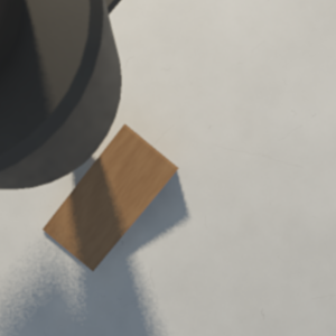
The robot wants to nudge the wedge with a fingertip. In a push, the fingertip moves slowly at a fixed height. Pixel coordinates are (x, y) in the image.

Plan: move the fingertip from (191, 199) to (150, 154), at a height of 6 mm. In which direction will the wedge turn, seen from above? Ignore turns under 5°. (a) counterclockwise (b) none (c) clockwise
a
